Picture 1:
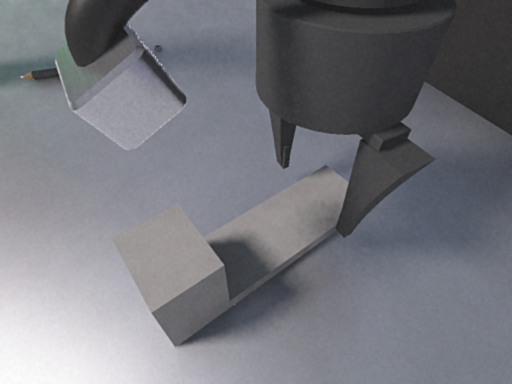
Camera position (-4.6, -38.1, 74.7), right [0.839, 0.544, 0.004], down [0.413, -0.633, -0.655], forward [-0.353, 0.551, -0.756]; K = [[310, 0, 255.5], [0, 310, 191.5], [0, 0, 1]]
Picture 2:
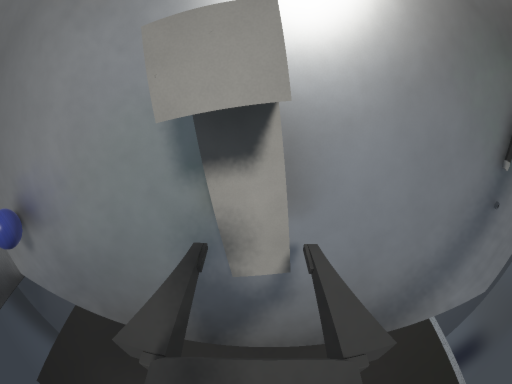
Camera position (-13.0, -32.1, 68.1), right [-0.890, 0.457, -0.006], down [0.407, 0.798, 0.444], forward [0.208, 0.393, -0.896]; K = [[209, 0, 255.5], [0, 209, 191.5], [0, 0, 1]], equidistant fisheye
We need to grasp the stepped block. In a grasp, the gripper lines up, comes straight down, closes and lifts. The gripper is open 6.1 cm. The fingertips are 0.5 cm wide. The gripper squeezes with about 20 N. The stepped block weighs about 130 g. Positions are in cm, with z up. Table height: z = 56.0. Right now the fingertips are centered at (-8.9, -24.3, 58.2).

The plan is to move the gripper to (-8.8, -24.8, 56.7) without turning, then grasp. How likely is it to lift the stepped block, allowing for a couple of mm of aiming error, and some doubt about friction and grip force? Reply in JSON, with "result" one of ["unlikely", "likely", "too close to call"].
{"result": "too close to call"}

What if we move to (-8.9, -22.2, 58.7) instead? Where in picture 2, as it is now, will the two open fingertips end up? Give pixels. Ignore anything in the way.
(224, 271) and (314, 271)

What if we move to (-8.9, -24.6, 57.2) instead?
(207, 232) and (298, 233)

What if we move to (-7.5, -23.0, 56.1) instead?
(207, 245) and (286, 246)
